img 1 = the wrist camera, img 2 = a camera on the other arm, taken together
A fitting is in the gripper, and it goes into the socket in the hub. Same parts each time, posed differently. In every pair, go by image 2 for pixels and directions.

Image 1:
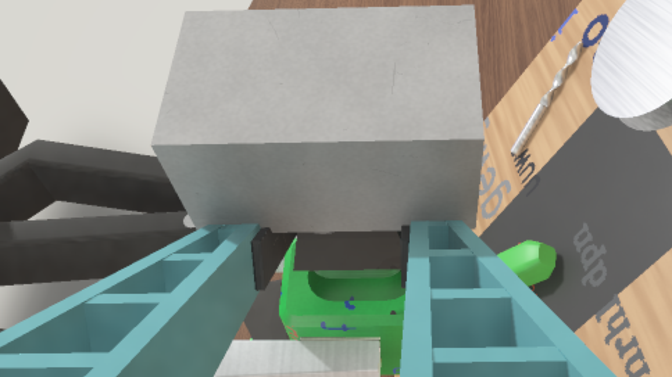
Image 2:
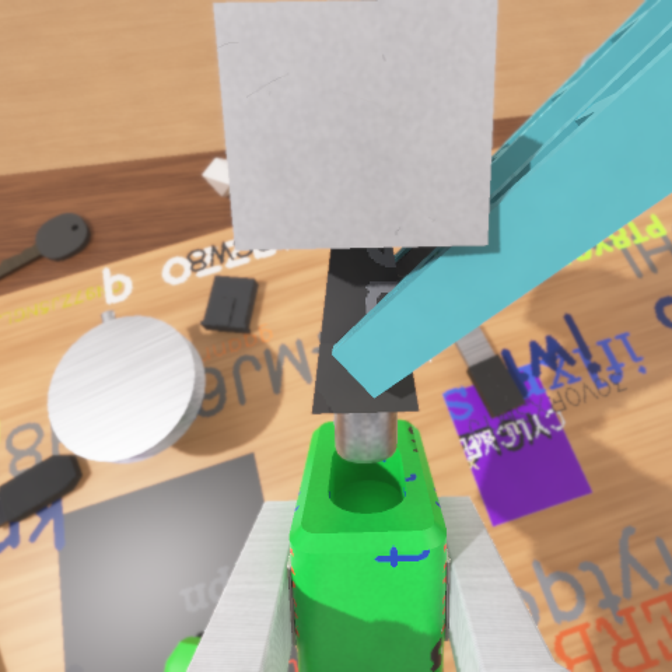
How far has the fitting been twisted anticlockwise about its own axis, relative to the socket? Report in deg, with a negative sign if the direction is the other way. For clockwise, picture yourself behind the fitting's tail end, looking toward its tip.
0
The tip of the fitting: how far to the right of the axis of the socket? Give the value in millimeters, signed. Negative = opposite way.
0.0
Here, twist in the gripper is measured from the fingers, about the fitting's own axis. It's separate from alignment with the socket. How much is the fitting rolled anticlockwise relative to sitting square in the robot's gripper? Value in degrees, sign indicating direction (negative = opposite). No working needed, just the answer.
0
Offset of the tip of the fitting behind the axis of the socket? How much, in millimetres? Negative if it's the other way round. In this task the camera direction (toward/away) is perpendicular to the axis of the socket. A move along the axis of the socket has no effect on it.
0.0
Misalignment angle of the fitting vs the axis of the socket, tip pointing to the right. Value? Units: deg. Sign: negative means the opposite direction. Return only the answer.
0

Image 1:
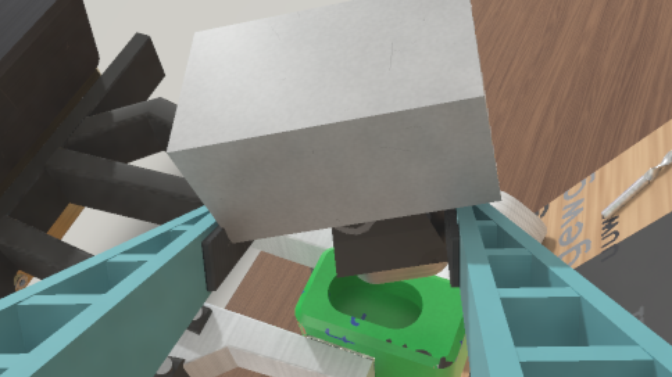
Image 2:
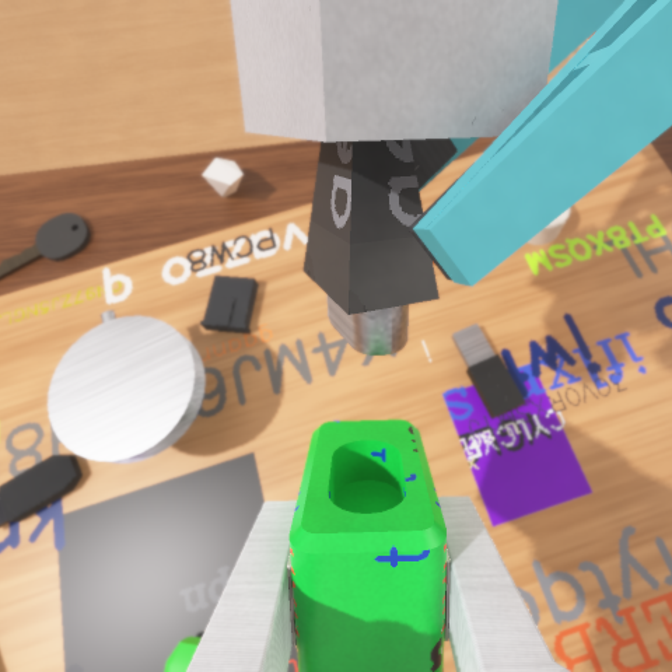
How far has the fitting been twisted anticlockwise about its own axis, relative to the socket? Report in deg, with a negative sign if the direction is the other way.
22
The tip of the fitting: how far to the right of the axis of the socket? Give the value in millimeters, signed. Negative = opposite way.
0.4
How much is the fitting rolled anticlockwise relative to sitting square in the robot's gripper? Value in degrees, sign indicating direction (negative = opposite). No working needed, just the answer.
2
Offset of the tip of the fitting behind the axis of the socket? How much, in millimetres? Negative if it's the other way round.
8.5
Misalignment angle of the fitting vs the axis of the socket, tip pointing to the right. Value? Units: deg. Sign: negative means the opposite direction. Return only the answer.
0
